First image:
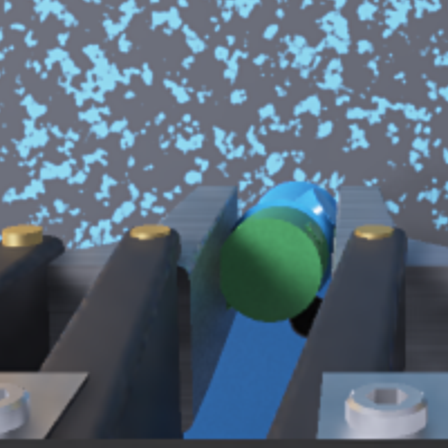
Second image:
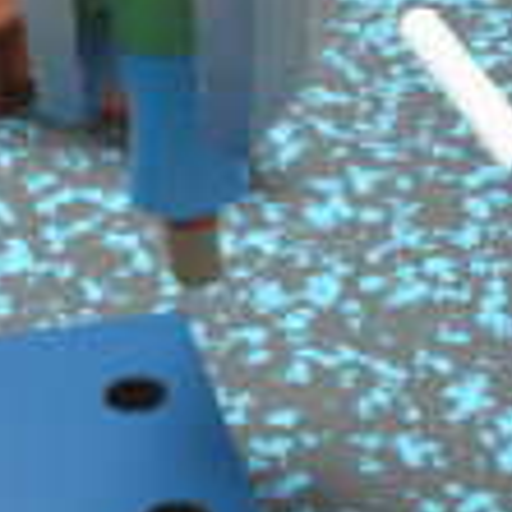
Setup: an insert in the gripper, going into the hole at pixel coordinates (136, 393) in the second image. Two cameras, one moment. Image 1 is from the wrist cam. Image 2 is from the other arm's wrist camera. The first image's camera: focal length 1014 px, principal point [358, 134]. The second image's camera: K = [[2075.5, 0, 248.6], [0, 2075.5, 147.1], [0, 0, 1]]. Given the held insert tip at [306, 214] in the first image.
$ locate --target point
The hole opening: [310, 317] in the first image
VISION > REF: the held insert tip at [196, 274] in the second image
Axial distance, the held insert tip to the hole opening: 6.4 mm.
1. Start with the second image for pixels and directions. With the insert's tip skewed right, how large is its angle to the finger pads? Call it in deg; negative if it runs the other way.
3
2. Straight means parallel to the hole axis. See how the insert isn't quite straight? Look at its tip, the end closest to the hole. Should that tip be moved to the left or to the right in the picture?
Left
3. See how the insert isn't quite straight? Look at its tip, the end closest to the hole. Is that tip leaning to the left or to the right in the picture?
Right
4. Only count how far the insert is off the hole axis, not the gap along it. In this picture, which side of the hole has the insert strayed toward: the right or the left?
It has strayed toward the right.
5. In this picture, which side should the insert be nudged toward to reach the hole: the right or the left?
It should be nudged toward the left.
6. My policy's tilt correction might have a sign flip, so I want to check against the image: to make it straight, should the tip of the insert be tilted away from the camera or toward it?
The tip should be tilted toward the camera.
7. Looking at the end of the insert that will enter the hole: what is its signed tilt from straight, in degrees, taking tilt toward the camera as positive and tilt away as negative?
-3°
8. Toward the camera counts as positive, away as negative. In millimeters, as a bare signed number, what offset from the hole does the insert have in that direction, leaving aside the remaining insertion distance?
-18.6
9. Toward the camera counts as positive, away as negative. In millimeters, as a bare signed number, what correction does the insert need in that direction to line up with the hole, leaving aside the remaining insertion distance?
18.6
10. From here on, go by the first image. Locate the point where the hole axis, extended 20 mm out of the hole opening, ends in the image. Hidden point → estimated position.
[301, 337]
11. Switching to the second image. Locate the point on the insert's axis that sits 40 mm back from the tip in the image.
[170, 19]
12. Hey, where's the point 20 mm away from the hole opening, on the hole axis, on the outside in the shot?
[127, 264]
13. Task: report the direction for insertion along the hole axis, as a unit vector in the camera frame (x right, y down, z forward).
[0.03, 0.88, 0.47]
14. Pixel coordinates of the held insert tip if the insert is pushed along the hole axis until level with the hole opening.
[198, 313]
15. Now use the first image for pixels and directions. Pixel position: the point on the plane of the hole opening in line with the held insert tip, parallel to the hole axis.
[309, 212]
